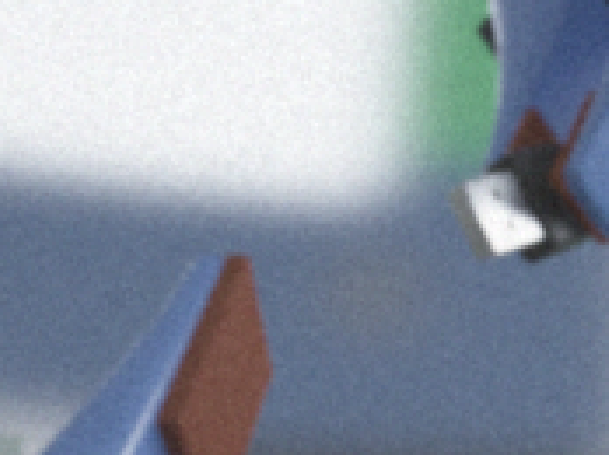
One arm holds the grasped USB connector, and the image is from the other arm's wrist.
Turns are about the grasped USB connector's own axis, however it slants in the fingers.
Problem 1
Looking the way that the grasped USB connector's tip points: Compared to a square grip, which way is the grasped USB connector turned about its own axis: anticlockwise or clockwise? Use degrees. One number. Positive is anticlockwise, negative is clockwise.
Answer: -16.0
